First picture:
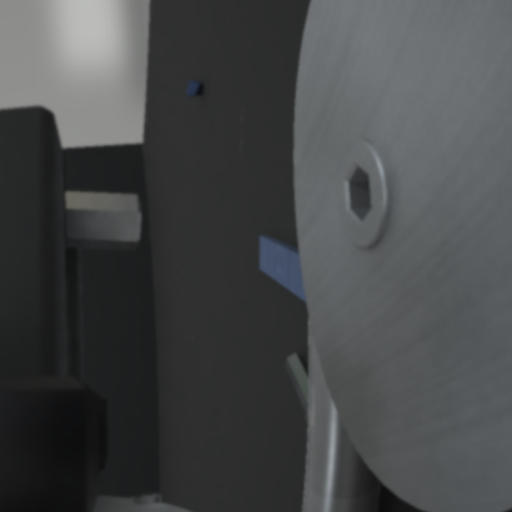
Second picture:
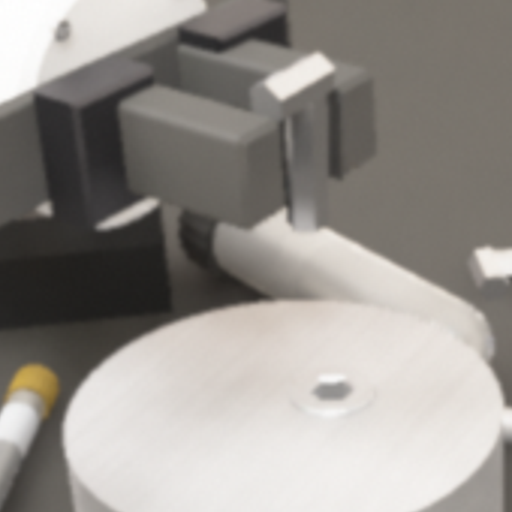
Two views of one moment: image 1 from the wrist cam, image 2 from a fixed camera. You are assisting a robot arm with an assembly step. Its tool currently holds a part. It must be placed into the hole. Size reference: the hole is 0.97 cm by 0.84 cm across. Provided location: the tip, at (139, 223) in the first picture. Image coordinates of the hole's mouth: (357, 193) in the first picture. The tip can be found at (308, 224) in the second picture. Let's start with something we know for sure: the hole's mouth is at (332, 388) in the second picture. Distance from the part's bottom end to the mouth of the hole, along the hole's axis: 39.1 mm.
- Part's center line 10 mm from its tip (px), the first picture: (75, 220)
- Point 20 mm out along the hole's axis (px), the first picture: (251, 197)
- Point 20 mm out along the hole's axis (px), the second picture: (327, 308)
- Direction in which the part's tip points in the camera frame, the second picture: [0.01, 0.81, 0.59]
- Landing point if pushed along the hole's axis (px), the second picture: (319, 384)
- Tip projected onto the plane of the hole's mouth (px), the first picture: (362, 211)

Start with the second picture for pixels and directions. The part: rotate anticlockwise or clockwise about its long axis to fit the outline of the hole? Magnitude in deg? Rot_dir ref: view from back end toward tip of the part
Anticlockwise, 10°

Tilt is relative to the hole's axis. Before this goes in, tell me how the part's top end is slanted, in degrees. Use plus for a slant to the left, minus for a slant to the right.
-2°

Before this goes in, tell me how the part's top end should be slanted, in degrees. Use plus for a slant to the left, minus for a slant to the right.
+2°

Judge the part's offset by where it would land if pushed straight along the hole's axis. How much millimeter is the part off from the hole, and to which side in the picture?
2.9 mm to the left

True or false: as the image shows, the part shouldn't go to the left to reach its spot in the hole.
True

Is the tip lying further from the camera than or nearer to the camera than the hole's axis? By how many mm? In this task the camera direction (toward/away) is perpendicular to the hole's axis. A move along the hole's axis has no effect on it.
Further, 2.0 mm

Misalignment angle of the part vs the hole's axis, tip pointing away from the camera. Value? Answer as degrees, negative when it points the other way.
+6

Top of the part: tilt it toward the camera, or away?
Away
